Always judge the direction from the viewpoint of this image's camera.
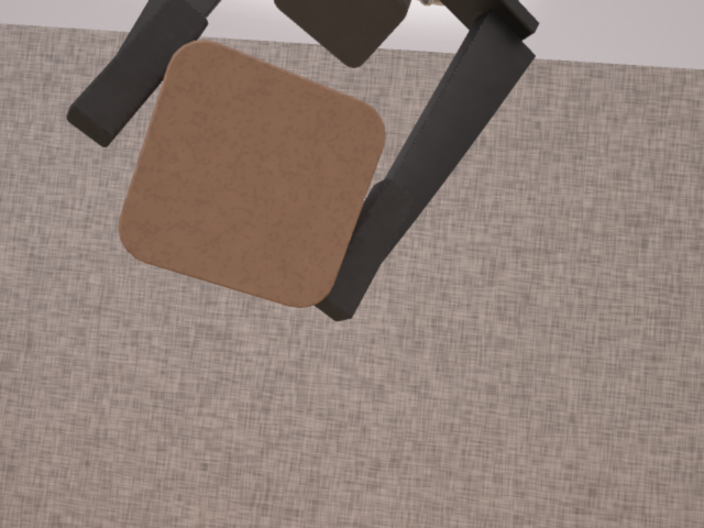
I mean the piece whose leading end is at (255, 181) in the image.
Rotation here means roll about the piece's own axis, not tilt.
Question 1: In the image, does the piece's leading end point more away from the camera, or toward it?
toward
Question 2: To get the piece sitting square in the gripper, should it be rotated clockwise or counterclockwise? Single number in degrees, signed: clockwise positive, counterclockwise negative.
19
